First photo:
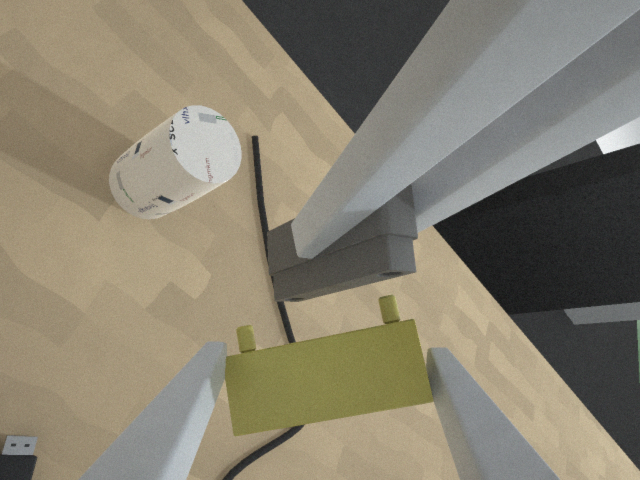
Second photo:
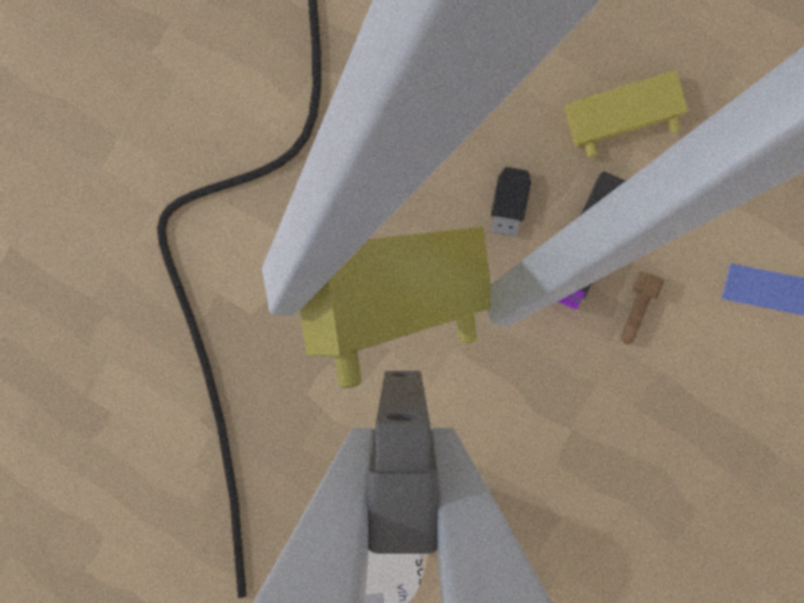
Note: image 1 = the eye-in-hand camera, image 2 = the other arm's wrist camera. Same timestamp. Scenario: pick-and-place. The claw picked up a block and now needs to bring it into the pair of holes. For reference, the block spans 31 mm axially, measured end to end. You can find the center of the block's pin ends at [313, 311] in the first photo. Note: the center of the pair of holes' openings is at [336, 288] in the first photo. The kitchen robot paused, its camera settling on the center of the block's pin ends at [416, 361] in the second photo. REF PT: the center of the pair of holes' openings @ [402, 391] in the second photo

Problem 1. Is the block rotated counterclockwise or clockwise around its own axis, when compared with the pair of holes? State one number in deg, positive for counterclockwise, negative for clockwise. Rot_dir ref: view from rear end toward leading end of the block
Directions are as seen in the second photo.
-41.0

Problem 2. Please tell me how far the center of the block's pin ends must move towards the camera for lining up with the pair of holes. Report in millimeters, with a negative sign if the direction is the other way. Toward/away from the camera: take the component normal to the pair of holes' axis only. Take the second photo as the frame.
+7.8

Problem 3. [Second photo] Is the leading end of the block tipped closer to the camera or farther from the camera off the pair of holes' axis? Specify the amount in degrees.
farther, 2.0°

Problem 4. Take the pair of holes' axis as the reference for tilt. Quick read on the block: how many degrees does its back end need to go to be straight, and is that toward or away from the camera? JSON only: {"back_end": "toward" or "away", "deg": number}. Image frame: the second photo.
{"back_end": "away", "deg": 2.0}

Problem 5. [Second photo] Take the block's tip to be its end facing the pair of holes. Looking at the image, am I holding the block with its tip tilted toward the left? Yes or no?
No

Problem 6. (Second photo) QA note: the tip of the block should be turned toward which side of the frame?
Left

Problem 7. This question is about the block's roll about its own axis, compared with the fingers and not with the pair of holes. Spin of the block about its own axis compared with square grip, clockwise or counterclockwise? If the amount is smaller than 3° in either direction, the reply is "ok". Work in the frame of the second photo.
counterclockwise
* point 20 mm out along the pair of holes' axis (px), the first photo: [341, 358]
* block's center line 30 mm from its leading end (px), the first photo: [333, 414]
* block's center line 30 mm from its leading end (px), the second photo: [399, 238]
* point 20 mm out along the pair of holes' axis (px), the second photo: [402, 305]
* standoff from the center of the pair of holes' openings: 5.8 mm
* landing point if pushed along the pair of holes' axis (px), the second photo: [416, 385]
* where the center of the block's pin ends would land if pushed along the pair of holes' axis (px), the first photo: [312, 292]
